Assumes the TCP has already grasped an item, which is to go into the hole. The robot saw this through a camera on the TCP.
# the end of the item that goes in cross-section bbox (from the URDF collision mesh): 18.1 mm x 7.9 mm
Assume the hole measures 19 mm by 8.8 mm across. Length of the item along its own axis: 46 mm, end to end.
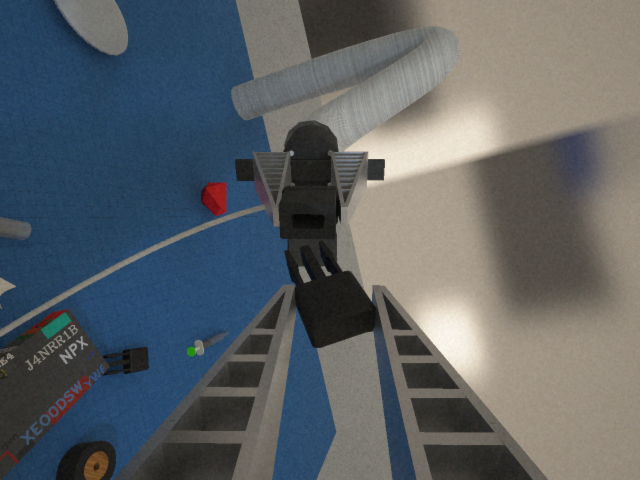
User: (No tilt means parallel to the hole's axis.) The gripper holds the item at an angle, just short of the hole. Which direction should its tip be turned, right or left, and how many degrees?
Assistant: Right, 21 degrees
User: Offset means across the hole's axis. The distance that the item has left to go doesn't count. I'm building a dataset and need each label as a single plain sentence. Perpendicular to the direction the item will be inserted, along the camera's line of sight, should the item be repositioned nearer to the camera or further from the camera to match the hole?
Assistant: It should be repositioned further from the camera.
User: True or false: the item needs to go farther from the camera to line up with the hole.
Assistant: True
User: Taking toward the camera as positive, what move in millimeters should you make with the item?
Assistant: -8.7 mm
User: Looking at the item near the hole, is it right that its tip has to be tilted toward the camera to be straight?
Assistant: No
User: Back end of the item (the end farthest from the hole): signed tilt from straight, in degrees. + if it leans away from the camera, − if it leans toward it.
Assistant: 3°
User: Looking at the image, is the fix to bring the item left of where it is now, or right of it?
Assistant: The fix is to bring it left.
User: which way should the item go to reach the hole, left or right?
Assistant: left
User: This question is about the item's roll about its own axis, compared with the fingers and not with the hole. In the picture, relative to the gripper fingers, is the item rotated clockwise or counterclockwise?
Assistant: It's rotated counterclockwise.
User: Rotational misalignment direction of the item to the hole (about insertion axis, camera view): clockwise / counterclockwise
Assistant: counterclockwise
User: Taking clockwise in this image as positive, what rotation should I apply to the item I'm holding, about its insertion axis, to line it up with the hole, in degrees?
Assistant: +7°
